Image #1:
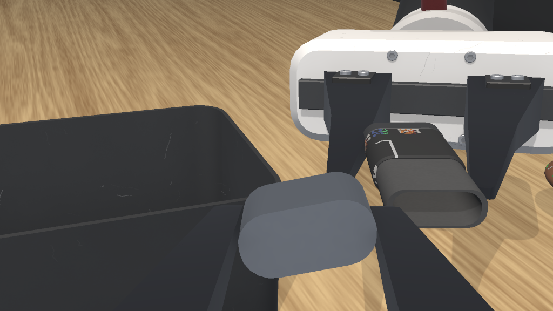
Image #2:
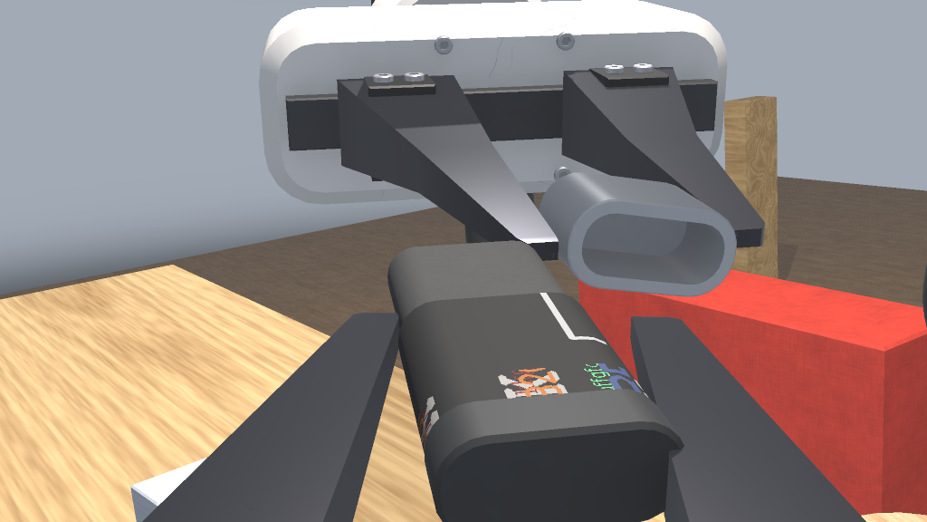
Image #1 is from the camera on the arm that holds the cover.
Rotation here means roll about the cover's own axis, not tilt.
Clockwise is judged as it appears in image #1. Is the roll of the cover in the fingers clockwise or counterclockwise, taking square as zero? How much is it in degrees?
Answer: counterclockwise, 11 degrees
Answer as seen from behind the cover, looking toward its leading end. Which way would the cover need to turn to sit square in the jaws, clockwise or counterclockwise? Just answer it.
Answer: clockwise
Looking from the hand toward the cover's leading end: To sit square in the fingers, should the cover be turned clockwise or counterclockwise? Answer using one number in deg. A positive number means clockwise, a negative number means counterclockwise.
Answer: 11
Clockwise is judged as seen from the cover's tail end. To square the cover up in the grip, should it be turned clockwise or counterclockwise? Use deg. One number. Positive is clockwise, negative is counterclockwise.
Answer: 11
